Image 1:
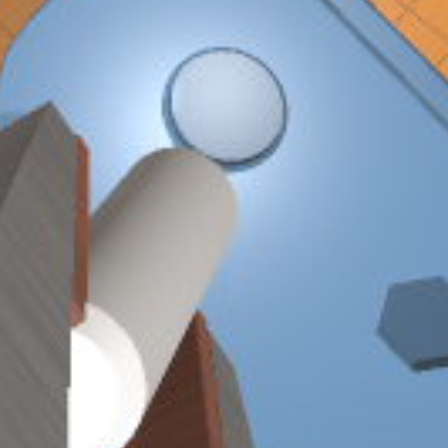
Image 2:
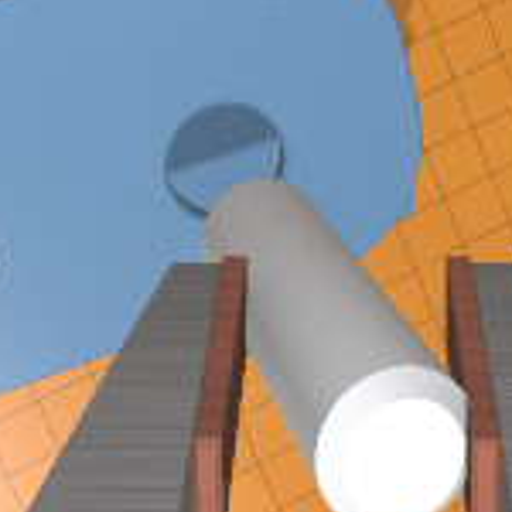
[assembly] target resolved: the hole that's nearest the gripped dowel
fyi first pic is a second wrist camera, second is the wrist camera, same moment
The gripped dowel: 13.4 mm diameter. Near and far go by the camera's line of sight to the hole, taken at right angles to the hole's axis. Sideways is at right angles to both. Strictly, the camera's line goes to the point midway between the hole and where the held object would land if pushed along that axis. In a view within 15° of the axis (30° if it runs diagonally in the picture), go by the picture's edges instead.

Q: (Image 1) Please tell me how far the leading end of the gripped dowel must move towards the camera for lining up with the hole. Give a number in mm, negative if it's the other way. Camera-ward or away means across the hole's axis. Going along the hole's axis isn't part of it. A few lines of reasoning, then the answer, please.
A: Image 1: tip at (181, 202), hole at (224, 110)
Image 2: tip at (257, 232), hole at (227, 162)
Let g be the gap along the axis, d the offset away from image 1's camera, and s the offset to the right in image 1
s ≈ 0.7 mm
In image 1 it looks 11.3 mm out along the axis: 0.3 g + 0.96 d - 0.01 s = 11.3
In image 2 it looks 8.3 mm out along the axis: 0.34 g - 0.94 d + 0.08 s = 8.3
Solving: g = 30.5 mm, d = 2.3 mm
Answer: 2.3

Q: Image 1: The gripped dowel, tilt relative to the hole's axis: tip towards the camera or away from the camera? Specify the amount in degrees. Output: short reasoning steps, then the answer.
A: Tip at (181, 202)
30 mm back along its center line: (119, 296)
If it were straight, that would be at (124, 309)
The difference has a component of 7.7 px towards the camera
At about 10.27 px/mm, that's 7.7 / 10.27 = 0.7 mm
Its back end leans asin(0.7 / 30) = 1° that way, so its tip points away from the camera
Answer: away, 1°

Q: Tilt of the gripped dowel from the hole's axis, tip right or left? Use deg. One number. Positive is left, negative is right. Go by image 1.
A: -2
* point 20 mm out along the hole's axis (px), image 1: (200, 154)
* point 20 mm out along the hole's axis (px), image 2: (255, 213)
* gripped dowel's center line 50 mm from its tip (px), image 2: (401, 454)
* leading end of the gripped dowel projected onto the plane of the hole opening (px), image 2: (214, 151)
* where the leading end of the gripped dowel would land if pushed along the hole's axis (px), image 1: (220, 127)
